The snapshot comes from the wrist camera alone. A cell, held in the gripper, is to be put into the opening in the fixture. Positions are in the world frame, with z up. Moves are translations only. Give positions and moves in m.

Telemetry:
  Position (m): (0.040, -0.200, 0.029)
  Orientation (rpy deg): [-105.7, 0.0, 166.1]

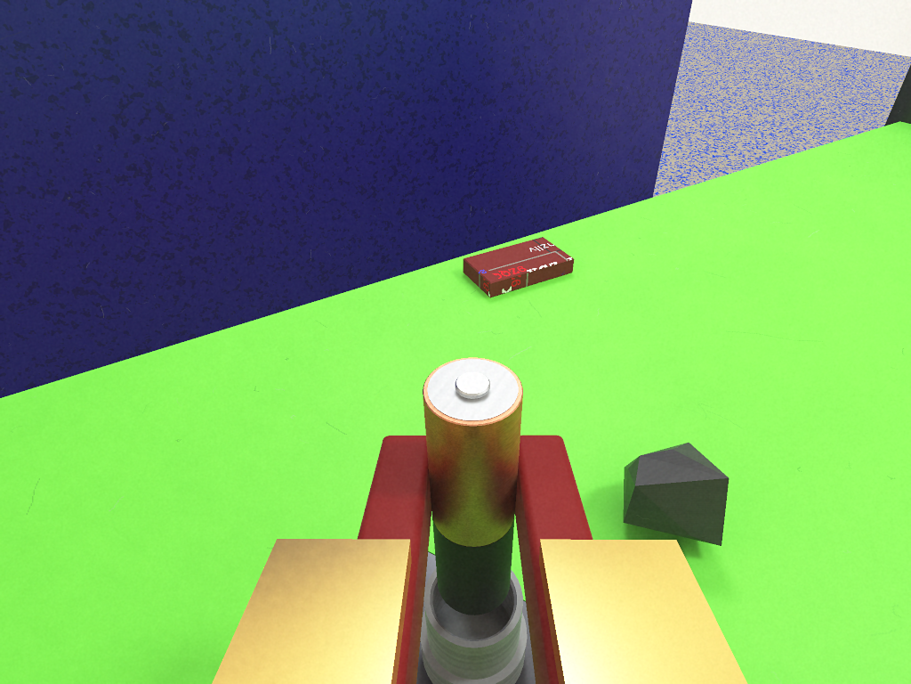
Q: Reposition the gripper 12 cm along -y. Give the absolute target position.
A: (0.040, -0.320, 0.029)
